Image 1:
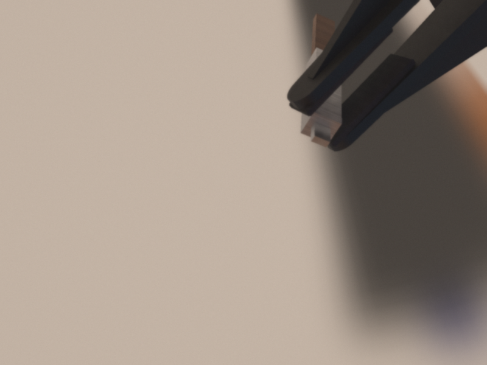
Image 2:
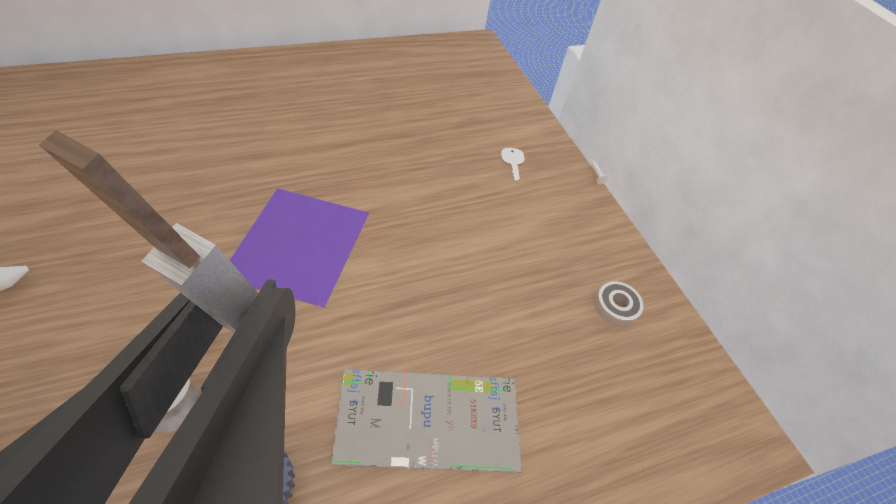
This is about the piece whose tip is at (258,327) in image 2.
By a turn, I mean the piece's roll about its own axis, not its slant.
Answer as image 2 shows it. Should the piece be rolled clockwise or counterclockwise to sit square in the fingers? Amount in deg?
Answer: Counterclockwise, 29 deg

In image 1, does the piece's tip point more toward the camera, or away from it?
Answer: Toward

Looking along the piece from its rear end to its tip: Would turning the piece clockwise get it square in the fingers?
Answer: No
